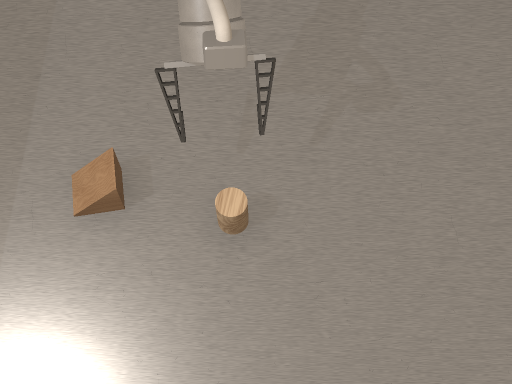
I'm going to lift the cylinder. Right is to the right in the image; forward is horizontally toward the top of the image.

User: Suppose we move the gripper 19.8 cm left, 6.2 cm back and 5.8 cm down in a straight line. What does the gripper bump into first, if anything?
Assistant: The wedge
